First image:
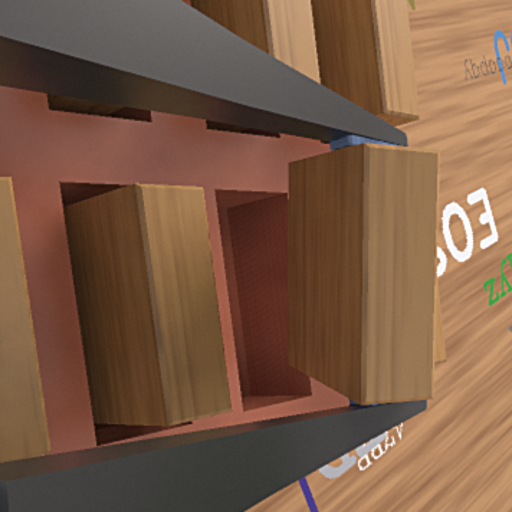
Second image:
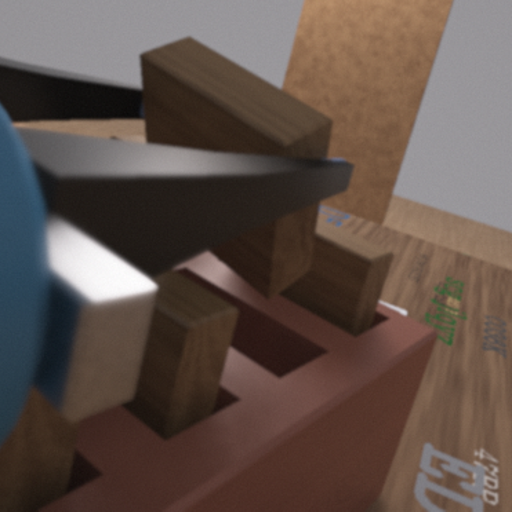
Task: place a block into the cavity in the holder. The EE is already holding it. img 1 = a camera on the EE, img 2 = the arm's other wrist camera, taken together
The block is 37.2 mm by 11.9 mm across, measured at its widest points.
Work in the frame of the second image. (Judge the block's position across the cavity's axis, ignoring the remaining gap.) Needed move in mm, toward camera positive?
2.9 mm

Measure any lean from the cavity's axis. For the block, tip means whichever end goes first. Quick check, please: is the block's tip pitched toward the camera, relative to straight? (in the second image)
No

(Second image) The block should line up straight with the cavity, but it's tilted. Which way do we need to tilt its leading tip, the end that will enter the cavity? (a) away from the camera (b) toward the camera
b

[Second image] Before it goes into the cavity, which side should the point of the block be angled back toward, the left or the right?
It should be angled back toward the left.

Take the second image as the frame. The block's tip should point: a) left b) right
a

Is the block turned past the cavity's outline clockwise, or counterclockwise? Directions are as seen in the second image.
clockwise

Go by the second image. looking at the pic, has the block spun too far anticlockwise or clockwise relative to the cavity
clockwise
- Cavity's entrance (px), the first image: (266, 298)
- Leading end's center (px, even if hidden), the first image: (318, 265)
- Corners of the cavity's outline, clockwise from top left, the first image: (214, 189), (287, 192), (312, 395), (243, 411)
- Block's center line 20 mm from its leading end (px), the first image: (356, 270)
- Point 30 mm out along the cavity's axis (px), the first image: (373, 284)
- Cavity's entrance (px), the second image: (226, 315)
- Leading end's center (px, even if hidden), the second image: (226, 238)
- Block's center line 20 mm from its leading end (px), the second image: (229, 164)
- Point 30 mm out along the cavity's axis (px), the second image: (259, 186)
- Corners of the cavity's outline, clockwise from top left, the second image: (128, 281), (185, 267), (329, 351), (279, 378)
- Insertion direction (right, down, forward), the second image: [-0.25, 0.93, 0.26]
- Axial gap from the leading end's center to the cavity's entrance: 16.4 mm
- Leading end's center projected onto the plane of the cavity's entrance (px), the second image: (210, 305)
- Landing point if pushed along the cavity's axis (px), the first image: (263, 274)

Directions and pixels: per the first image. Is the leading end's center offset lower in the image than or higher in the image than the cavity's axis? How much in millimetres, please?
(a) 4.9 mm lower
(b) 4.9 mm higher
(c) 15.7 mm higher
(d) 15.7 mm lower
b
